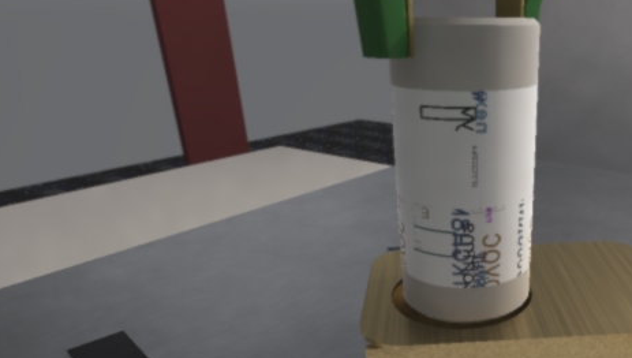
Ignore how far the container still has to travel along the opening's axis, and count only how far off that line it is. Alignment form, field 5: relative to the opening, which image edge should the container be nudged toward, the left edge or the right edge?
Left edge
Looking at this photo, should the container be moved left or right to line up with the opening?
It should be moved left.
